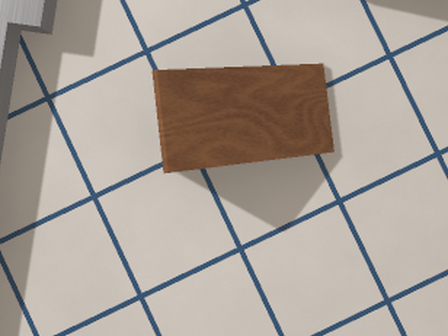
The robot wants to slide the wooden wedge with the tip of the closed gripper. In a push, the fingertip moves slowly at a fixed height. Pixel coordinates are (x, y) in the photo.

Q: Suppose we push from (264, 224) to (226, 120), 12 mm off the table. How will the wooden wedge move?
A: It slides along with almost no turn.
